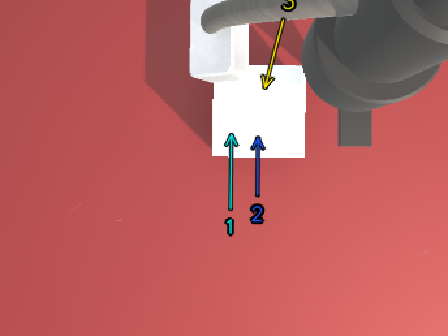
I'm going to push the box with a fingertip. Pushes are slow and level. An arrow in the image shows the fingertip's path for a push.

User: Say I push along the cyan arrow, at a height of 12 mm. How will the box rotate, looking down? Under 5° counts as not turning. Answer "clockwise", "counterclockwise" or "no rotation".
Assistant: clockwise

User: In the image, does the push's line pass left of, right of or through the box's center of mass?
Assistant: Left of it

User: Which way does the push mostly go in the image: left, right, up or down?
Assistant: up

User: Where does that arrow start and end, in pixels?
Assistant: From (230, 209) to (231, 134)
